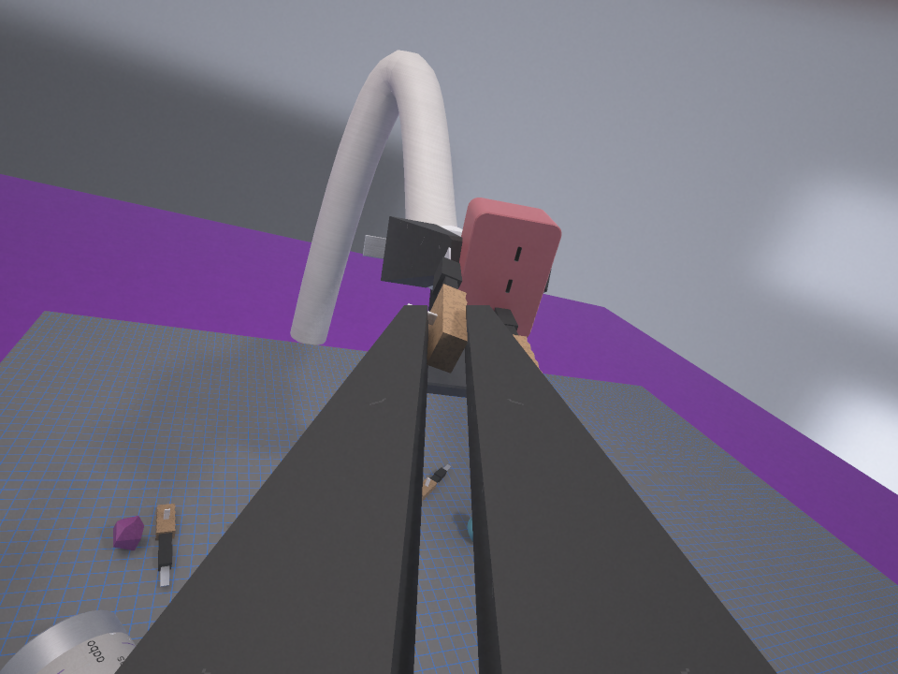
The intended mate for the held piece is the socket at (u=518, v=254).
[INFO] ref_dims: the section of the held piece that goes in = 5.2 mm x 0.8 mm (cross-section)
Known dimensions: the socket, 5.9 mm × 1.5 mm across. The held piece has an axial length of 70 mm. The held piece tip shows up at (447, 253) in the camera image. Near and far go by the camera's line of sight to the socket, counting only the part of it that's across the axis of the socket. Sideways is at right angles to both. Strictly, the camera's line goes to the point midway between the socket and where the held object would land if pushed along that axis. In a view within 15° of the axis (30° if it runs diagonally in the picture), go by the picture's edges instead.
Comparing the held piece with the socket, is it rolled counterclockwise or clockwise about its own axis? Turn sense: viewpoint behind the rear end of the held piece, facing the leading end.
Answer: clockwise
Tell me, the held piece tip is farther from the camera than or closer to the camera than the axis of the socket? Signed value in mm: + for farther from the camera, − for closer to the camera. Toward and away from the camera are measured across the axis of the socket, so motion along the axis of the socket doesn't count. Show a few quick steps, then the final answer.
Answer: Leading end at (447, 253), socket at (518, 254)
Gap along the axis ≈ 6.5 mm
Pushed straight in, it lands at (445, 247)
Its miss has a component of 34.6 px closer to the camera
Scale that way ≈ 2.35 px/mm
Offset = 34.6 / 2.35 = 14.7 mm
So: -14.7
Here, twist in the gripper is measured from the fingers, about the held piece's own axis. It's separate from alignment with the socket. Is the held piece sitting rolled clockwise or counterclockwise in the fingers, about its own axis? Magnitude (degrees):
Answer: clockwise, 24°
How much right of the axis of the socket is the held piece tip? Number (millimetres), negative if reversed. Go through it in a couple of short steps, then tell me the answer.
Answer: Leading end at (447, 253), socket at (518, 254)
Gap along the axis ≈ 6.5 mm
Pushed straight in, it lands at (445, 247)
Its miss has a component of 64.4 px left
Scale that way ≈ 2.52 px/mm
Offset = 64.4 / 2.52 = 25.6 mm
So: -25.6
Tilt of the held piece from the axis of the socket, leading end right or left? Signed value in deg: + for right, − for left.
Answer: 5
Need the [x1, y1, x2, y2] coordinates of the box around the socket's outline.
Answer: [514, 247, 521, 261]
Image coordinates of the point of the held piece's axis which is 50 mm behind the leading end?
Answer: (447, 316)
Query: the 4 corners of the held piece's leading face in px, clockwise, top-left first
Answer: (448, 247), (450, 247), (445, 259), (443, 258)
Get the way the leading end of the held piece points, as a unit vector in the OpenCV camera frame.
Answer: [0.00, -0.52, 0.85]
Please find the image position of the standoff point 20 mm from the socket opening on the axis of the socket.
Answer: (529, 273)
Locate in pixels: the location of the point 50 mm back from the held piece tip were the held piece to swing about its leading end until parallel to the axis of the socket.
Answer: (460, 311)
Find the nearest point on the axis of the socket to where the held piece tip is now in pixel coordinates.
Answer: (521, 260)
